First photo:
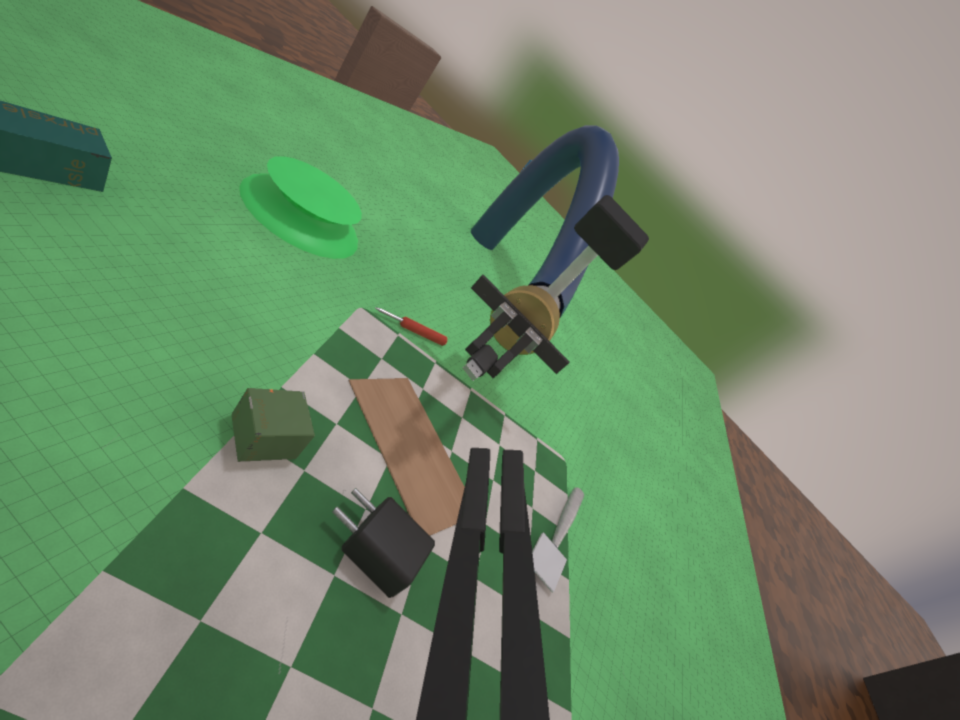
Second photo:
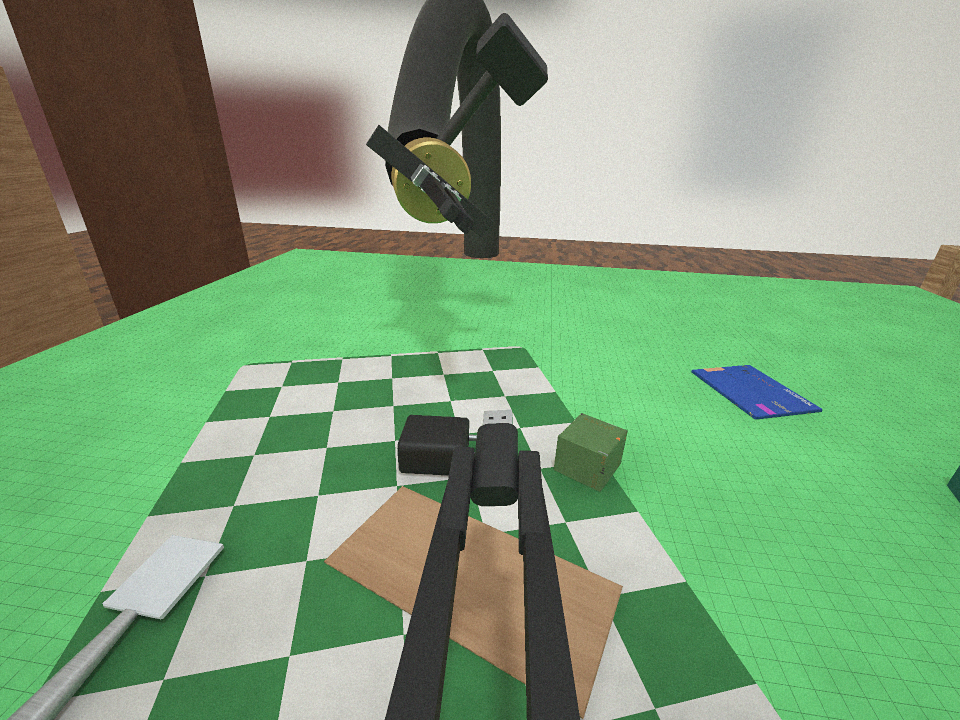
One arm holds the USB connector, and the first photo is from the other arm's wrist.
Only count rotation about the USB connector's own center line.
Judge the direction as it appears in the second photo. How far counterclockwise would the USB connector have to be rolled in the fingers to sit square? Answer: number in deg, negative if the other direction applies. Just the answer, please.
-7.7

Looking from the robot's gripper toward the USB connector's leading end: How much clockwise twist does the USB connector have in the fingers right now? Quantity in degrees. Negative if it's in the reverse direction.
-7.7

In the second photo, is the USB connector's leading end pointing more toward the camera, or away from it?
Away

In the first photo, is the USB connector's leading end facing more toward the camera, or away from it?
Toward
